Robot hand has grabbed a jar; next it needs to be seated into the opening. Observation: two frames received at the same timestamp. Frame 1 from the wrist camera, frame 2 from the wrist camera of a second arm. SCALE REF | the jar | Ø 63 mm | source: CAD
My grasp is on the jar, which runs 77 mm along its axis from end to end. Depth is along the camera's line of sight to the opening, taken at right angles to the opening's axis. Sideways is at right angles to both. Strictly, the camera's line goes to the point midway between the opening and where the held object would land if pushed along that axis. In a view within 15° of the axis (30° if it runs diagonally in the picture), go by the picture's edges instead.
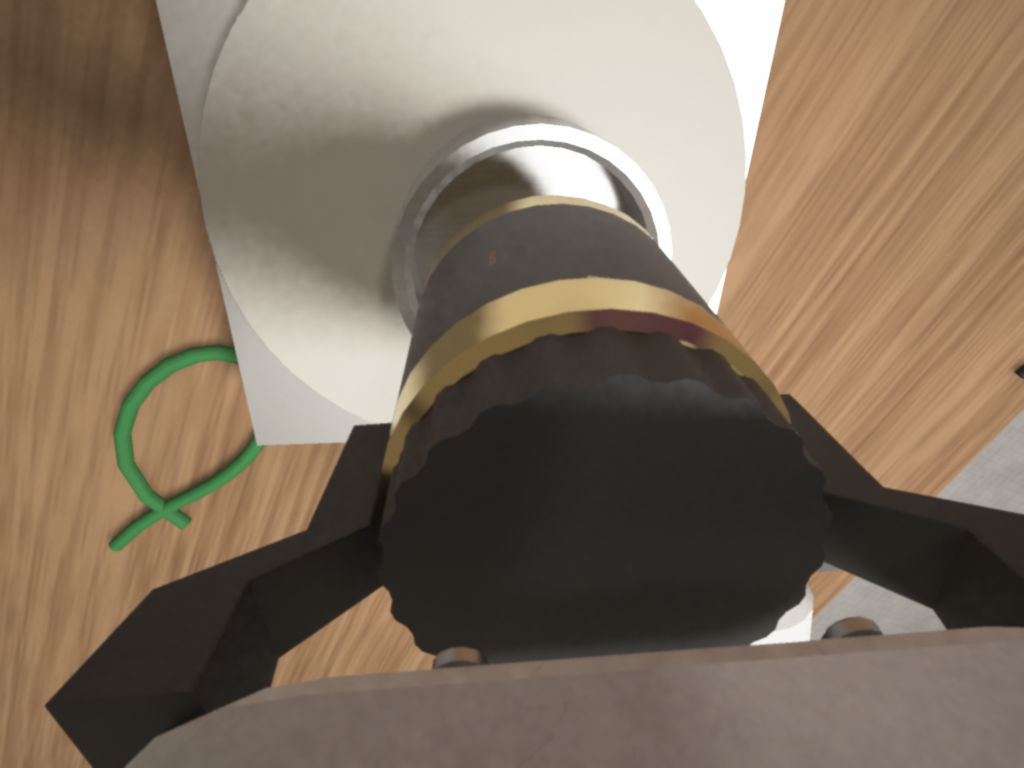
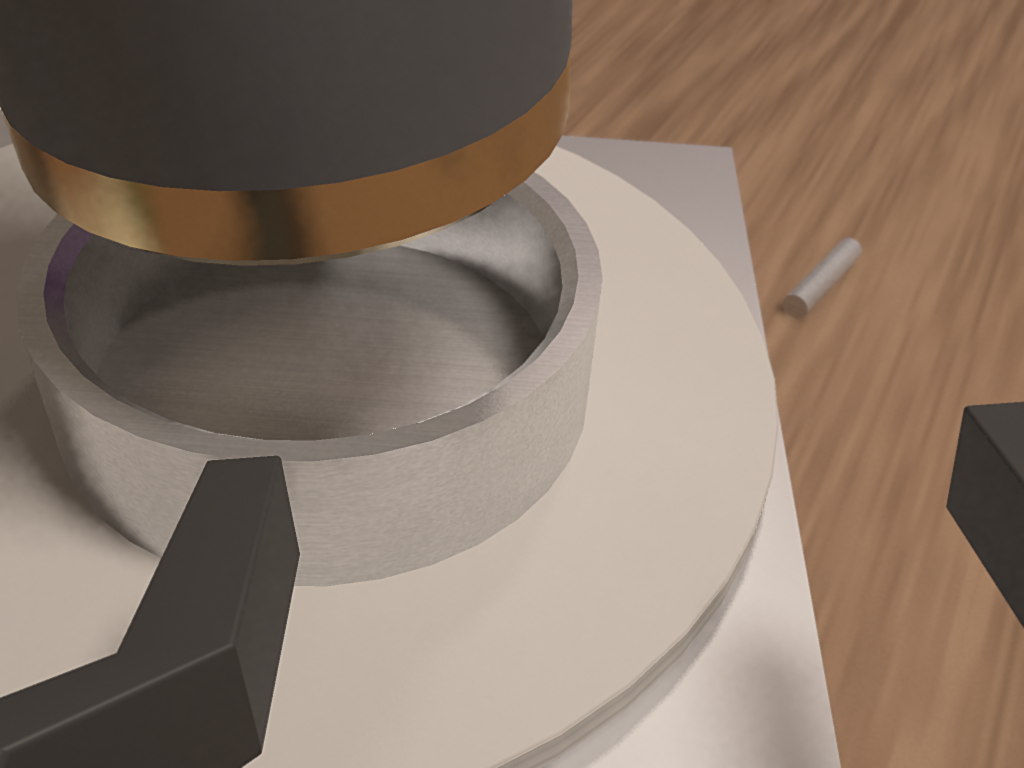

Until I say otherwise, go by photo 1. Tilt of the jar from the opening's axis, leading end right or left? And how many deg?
right, 3 deg

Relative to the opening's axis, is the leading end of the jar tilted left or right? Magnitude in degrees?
right, 3 deg

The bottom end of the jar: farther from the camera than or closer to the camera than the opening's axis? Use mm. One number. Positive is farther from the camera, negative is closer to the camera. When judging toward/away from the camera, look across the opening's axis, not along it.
3.9

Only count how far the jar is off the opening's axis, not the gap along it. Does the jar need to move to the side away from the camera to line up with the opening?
No
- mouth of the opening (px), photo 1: (534, 276)
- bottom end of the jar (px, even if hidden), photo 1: (548, 324)
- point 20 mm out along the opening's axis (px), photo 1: (545, 304)
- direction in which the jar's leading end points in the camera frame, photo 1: [-0.04, -0.51, 0.86]
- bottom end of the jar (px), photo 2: (303, 119)
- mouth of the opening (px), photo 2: (319, 257)
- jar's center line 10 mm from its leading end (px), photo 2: (290, 39)
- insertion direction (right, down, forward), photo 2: [-0.05, 0.74, 0.67]
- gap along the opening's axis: 22.8 mm
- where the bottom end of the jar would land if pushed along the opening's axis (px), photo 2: (317, 275)
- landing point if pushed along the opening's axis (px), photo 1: (535, 290)
